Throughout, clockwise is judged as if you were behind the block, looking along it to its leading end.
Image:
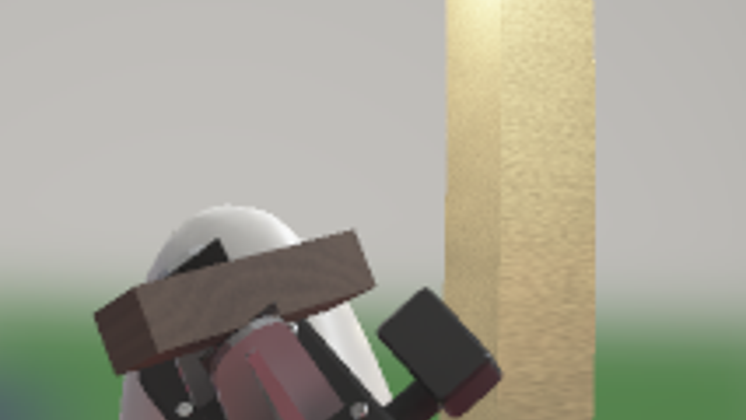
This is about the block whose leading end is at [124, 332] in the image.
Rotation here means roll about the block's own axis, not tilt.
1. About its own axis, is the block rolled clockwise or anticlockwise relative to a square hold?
Anticlockwise
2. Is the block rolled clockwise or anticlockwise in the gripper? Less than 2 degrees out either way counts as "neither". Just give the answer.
Anticlockwise
